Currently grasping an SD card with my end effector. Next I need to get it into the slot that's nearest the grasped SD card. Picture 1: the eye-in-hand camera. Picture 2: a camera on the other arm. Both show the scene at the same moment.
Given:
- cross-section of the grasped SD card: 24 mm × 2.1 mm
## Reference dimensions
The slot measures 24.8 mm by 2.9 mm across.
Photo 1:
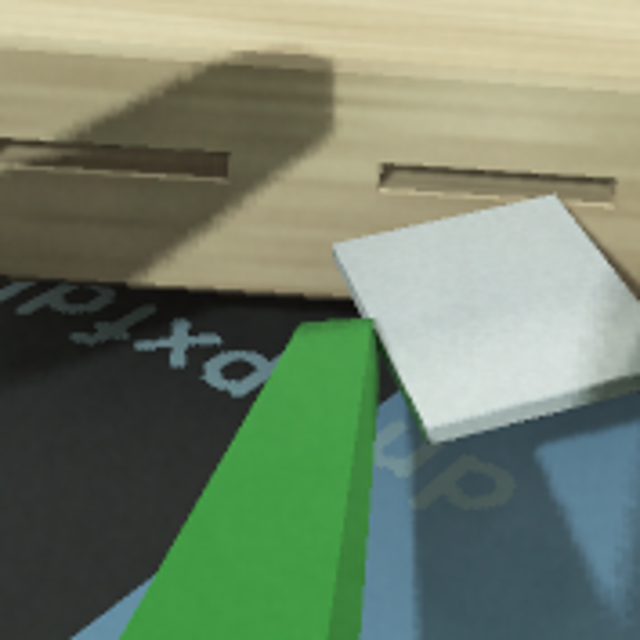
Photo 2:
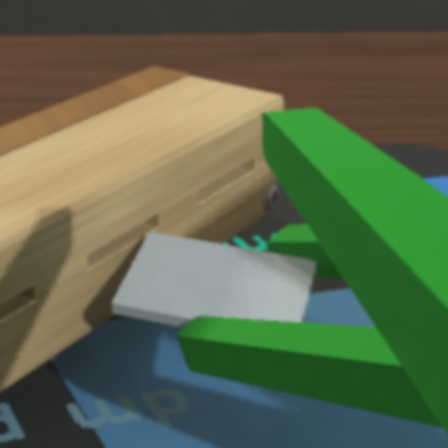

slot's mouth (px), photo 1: [498, 185]
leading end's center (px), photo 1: [444, 226]
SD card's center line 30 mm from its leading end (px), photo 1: [550, 390]
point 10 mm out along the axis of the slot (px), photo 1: [503, 231]
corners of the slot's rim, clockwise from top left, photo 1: [381, 165], [616, 180], [612, 204], [379, 189]
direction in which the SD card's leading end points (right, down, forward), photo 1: [-0.30, -0.48, 0.82]
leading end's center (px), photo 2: [130, 270]
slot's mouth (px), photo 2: [125, 240]
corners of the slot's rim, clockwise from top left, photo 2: [88, 255], [160, 213], [159, 226], [88, 269]
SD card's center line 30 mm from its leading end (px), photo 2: [295, 301]
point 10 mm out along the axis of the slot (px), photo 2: [171, 254]
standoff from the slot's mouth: 4.8 mm
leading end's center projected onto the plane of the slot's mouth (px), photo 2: [109, 263]
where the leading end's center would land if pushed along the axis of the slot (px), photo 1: [443, 204]
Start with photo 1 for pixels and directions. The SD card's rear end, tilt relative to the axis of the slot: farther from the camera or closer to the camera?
farther
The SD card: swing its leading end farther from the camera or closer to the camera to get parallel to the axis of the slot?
farther
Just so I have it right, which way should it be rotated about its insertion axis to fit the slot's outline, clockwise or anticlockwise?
Clockwise
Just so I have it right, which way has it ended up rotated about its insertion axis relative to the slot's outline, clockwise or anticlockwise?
Anticlockwise
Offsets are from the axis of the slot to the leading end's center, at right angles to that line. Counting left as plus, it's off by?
5.9 mm
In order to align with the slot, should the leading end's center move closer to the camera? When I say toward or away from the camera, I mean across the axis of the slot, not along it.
yes
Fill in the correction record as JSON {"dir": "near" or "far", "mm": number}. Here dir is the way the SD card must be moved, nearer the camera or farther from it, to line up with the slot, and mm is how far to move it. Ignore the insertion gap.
{"dir": "near", "mm": 1.7}
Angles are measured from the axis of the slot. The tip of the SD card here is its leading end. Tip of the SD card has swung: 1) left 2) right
1
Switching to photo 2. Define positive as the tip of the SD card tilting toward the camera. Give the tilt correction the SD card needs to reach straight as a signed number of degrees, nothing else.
-14
